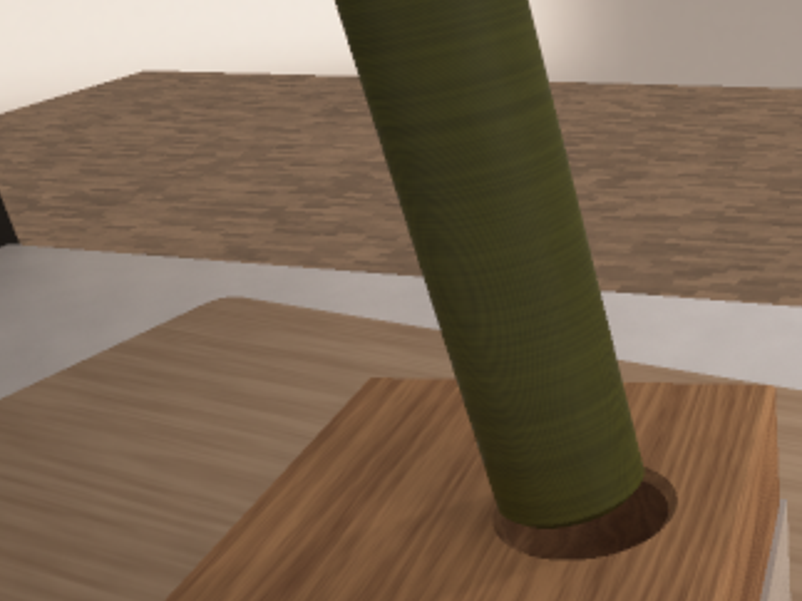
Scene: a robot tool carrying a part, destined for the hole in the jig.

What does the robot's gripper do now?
Swing the part's top 6° right and 5° closer to the camera, pivoting on its tip. Shift the part 2.0 mm right. Then slide it straight in.
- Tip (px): (573, 494)
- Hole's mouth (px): (585, 507)
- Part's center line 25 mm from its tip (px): (540, 379)
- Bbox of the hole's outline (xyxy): [503, 465, 667, 554]
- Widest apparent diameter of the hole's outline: 165 px
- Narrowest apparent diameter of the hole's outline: 86 px
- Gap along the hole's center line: 3.6 mm
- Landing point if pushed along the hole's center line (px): (575, 510)
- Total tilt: 8°
